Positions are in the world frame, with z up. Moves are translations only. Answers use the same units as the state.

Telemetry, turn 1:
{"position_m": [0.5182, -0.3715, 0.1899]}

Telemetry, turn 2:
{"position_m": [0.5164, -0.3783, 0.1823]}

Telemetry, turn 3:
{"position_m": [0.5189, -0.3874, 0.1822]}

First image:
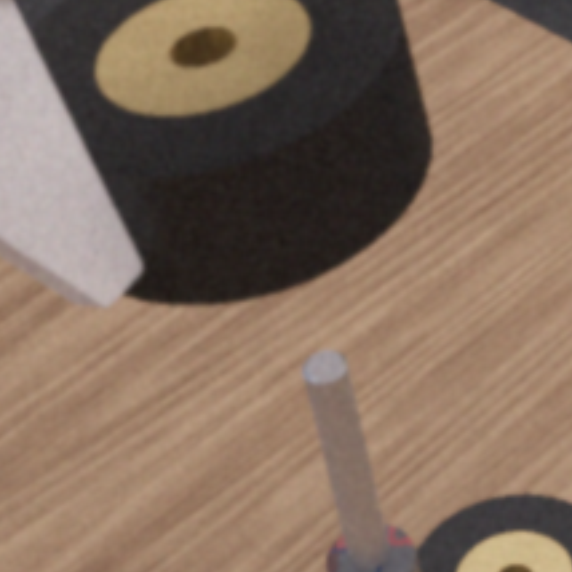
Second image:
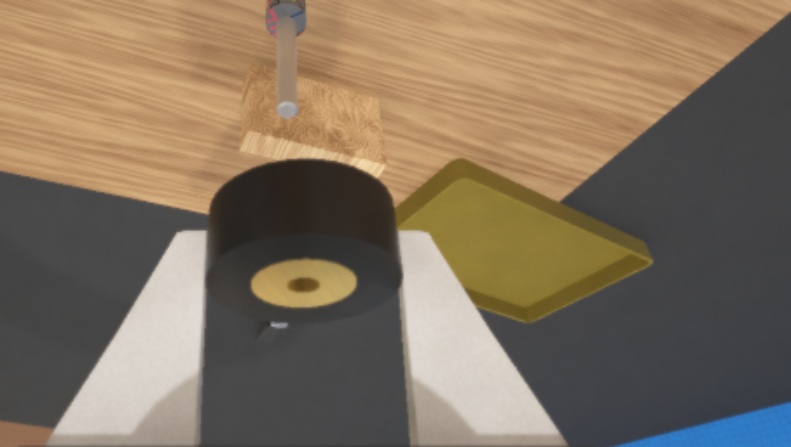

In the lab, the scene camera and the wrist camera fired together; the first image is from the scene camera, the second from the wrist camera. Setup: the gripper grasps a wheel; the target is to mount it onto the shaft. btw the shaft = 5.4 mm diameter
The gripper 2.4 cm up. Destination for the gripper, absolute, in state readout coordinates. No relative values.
[0.5189, -0.3874, 0.2062]
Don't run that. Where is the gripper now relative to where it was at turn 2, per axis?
[0.0025, -0.0091, -0.0001]
